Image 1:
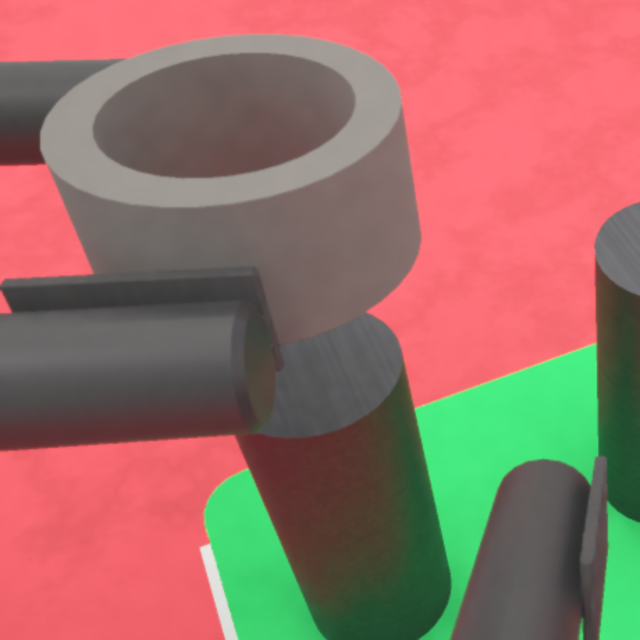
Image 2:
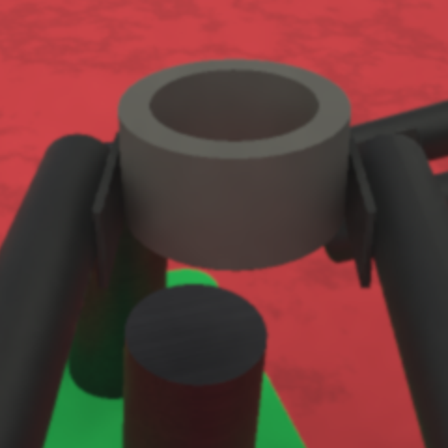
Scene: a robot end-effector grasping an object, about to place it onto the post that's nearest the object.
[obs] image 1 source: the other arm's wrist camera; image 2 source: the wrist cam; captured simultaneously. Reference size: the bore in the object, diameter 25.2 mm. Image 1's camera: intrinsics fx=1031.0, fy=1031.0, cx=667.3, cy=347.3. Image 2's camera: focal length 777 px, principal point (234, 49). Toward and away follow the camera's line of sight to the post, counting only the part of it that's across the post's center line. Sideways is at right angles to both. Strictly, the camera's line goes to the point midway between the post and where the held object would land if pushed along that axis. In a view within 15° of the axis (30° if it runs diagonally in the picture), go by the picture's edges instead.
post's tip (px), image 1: (311, 367)
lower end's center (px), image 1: (266, 249)
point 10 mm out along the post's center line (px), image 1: (294, 314)
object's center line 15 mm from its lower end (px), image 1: (234, 132)
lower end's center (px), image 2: (234, 203)
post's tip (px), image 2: (196, 330)
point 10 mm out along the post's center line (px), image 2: (199, 281)
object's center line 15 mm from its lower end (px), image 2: (234, 117)
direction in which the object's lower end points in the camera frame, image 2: [0.00, 0.93, 0.36]
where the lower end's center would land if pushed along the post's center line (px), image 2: (223, 328)
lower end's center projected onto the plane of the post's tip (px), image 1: (313, 392)

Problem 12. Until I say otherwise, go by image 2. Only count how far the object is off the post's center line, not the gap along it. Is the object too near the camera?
No

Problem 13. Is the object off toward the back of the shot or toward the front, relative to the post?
Toward the back

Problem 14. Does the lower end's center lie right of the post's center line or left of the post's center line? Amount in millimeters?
right, 4.5 mm

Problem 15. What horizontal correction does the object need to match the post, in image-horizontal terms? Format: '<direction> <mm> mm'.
left 4.5 mm
